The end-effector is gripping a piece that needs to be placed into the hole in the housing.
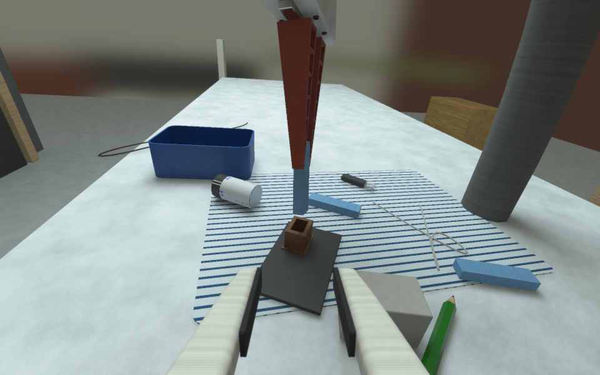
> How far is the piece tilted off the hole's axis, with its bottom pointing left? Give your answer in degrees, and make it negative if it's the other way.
-4

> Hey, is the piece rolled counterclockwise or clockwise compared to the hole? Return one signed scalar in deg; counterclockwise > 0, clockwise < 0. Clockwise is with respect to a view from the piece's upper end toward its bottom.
0

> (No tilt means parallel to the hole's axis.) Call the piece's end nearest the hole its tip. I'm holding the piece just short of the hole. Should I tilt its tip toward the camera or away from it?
Away from the camera.

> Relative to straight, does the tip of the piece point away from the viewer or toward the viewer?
toward

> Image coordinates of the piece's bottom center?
(300, 212)

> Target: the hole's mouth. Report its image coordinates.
(299, 225)

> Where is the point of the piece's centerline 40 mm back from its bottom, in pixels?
(301, 174)

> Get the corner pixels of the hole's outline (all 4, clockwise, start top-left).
(296, 218), (308, 221), (302, 232), (290, 229)

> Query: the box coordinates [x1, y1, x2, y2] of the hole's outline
[290, 218, 308, 232]

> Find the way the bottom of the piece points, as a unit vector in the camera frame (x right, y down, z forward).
[-0.02, 0.98, 0.19]

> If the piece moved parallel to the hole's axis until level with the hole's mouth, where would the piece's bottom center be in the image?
(299, 225)
